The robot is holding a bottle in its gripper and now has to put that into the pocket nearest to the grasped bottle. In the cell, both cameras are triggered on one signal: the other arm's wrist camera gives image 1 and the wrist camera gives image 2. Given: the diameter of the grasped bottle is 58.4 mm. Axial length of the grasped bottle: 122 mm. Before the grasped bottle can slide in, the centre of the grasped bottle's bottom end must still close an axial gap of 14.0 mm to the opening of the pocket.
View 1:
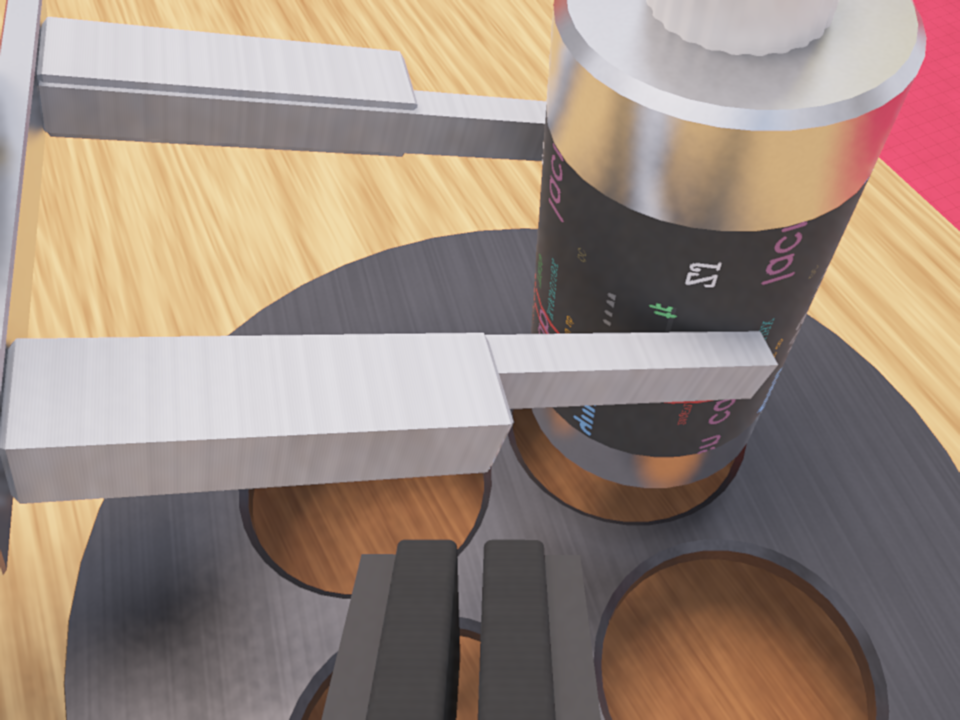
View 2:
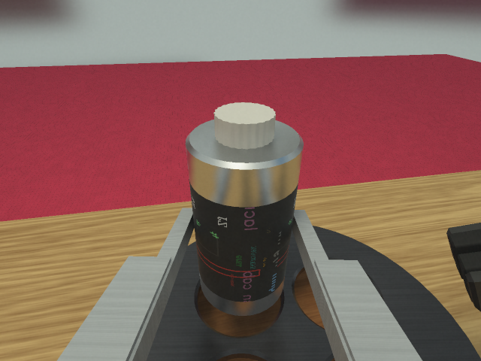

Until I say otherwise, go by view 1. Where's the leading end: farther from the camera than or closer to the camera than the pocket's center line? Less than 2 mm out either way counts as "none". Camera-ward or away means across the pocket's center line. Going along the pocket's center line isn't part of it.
none
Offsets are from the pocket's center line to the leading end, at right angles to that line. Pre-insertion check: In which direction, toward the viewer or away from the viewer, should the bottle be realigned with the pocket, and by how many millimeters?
Away from the viewer, 1 mm
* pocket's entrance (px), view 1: (625, 415)
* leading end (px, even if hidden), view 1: (640, 390)
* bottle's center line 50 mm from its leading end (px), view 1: (674, 258)
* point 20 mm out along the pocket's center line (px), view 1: (635, 372)
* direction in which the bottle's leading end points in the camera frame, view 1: [0.00, 0.59, 0.81]
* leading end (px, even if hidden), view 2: (242, 278)
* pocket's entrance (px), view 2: (239, 292)
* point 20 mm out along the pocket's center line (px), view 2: (239, 274)
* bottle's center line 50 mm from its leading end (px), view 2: (243, 225)
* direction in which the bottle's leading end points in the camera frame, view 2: [-0.01, 0.83, 0.55]
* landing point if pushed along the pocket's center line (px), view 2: (241, 290)
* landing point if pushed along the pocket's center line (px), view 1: (633, 420)
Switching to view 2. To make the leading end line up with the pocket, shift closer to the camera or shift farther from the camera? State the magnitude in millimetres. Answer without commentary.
closer, 2 mm
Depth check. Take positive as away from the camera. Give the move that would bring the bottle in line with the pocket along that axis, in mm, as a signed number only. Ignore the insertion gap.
-2
